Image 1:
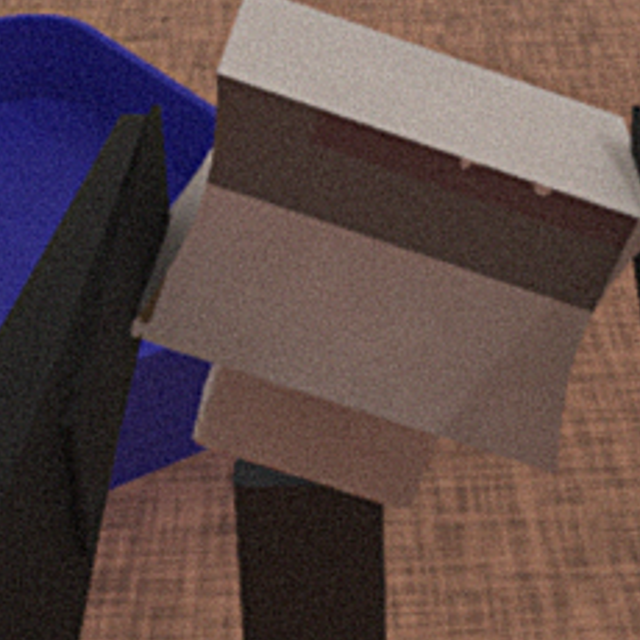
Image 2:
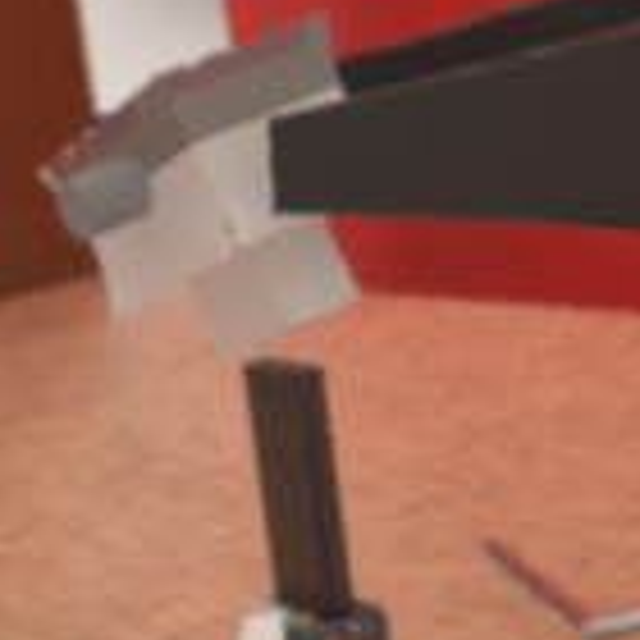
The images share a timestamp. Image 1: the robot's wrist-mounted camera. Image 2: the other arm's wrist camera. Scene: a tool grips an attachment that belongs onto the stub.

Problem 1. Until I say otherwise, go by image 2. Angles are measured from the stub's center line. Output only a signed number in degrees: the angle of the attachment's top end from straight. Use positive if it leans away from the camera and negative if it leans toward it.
12
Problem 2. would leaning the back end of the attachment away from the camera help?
no
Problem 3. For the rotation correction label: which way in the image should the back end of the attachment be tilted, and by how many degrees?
Right, 18°
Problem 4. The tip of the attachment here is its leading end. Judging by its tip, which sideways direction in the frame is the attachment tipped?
Right
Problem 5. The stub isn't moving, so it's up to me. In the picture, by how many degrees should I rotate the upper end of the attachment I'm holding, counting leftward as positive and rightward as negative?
-18°
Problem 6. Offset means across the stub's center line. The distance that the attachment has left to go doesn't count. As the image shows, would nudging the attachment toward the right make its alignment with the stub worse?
Yes
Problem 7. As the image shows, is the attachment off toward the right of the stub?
Yes
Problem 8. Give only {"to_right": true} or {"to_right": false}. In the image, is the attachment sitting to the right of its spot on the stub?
{"to_right": true}
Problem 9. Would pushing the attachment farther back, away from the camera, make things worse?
Yes
